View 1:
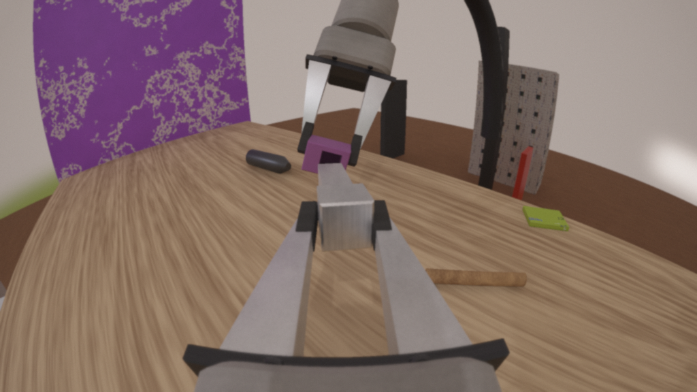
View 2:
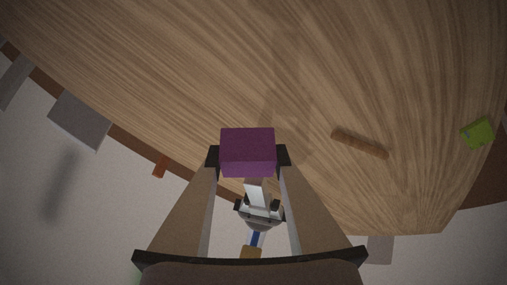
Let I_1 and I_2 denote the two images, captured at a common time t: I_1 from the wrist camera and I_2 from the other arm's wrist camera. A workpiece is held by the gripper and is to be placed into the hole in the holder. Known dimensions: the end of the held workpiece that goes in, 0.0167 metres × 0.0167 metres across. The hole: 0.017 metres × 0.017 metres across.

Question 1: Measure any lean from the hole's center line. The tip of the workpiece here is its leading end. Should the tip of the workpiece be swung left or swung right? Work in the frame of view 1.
It should be swung right.

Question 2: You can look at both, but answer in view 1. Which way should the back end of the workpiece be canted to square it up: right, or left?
It should be canted left.

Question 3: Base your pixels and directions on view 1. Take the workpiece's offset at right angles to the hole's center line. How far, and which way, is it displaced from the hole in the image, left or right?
2 mm right

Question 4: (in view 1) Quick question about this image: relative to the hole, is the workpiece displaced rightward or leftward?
It's displaced rightward.

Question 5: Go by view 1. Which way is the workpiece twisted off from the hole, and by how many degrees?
Counterclockwise, 15°

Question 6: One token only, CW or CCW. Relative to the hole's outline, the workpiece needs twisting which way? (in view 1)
CW

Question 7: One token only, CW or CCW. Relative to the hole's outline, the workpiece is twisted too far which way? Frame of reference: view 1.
CCW

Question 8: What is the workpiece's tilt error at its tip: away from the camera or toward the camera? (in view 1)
The tip is off by 6° away from the camera.
